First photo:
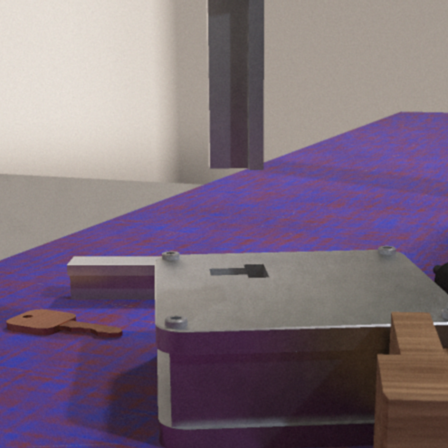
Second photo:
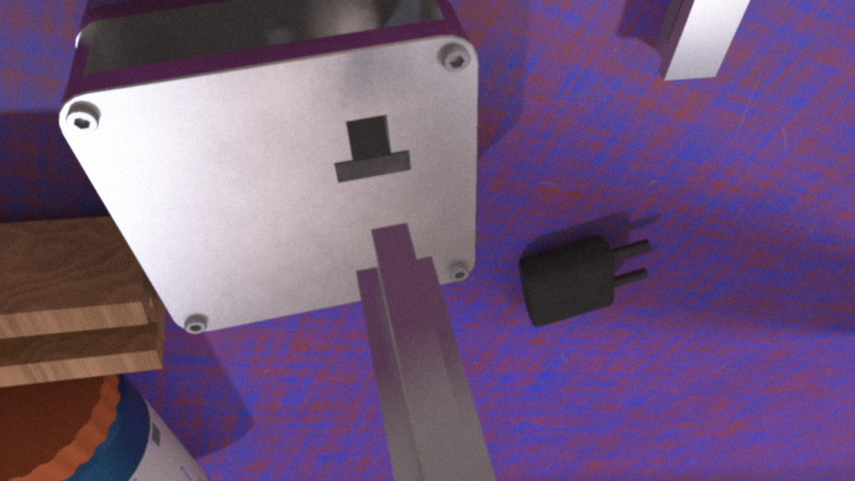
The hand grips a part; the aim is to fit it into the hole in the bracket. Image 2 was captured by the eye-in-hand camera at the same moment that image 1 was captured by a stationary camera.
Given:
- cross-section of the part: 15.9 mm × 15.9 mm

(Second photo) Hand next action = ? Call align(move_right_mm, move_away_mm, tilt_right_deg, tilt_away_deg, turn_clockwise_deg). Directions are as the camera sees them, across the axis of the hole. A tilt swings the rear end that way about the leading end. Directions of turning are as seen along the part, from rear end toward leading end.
align(0.6, 0.9, 0, 0, 0)
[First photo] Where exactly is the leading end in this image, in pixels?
[235, 166]
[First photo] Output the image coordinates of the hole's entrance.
[238, 271]
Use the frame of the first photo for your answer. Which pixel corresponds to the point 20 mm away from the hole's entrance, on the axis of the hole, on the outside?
[237, 209]
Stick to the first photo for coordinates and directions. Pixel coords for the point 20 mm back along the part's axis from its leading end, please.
[234, 99]
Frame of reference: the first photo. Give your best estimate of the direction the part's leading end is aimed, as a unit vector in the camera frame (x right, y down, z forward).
[0.01, 0.95, 0.31]
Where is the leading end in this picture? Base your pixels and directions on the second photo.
[392, 252]
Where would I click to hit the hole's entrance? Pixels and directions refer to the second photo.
[370, 148]
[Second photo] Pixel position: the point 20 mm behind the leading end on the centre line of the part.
[411, 334]
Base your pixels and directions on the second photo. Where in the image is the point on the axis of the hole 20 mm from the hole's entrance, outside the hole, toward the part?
[385, 208]
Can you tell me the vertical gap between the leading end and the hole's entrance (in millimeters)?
33.2
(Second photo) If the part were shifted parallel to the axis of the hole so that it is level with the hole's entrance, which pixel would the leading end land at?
[367, 146]
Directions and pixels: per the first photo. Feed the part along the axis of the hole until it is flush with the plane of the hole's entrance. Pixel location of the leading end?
[235, 271]
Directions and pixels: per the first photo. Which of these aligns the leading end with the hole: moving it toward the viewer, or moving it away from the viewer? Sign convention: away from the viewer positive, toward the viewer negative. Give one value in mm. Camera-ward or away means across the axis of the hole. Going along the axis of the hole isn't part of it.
0.8
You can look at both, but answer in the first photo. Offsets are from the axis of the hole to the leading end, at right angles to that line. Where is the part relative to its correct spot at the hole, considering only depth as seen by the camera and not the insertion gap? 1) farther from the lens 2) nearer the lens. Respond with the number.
2
